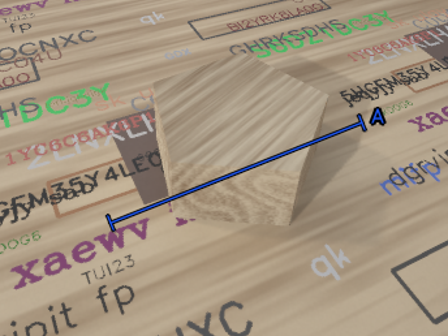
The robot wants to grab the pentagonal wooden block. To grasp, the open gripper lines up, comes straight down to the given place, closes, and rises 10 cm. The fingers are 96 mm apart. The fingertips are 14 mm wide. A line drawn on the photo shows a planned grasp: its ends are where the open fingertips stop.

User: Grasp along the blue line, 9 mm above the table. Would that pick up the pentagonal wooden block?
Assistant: Yes.
